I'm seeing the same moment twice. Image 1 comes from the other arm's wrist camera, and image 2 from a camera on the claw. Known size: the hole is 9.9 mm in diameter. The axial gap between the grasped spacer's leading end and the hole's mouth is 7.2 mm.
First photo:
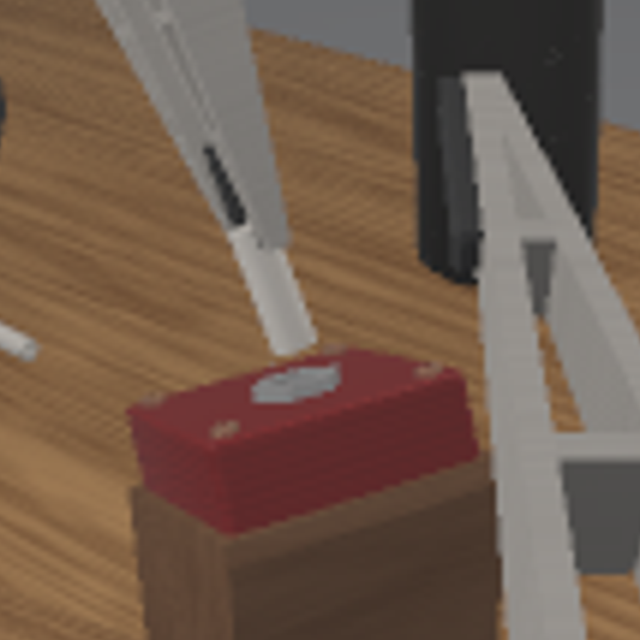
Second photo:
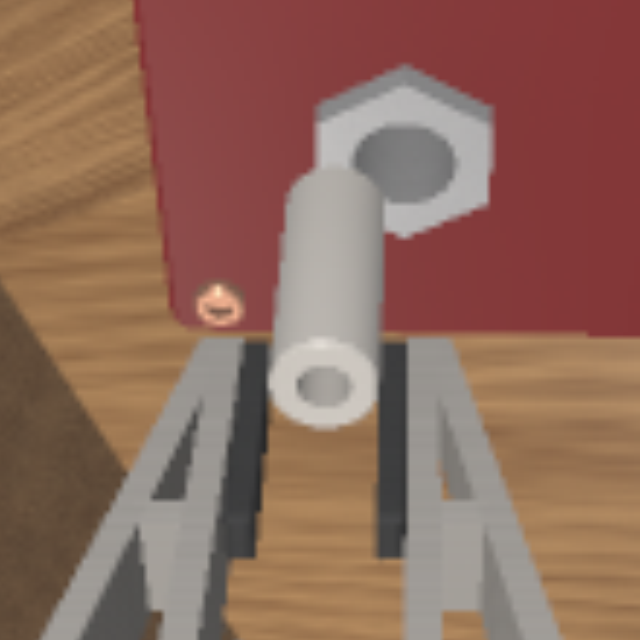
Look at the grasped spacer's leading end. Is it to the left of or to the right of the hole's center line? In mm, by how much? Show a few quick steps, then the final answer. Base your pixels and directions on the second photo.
Leading end at [335, 208], hole at [404, 164]
Gap along the axis ≈ 7.2 mm
Pushed straight in, it lands at [338, 158]
Its miss has a component of 65.8 px left
Scale that way ≈ 10.6 px/mm
Offset = 65.8 / 10.6 = 6.2 mm
Answer: left, 6.2 mm

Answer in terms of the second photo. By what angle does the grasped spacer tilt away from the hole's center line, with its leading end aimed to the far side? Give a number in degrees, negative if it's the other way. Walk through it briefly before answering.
Leading end at [335, 208]
20 mm back along its center line: [327, 340]
If it were straight, that would be at [326, 367]
The difference has a component of 25.1 px to the near side
At about 8.25 px/mm, that's 25.1 / 8.25 = 3.0 mm
Its rear end leans asin(3.0 / 20) = 9° that way, so its leading end points to the far side
Answer: 9
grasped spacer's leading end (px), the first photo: [295, 347]
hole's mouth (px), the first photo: [295, 377]
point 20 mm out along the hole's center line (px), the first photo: [274, 282]
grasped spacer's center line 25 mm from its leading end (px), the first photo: [251, 230]
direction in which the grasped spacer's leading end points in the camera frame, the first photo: [0.34, 0.93, 0.10]
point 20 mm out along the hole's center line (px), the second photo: [401, 314]
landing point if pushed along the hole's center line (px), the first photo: [303, 381]
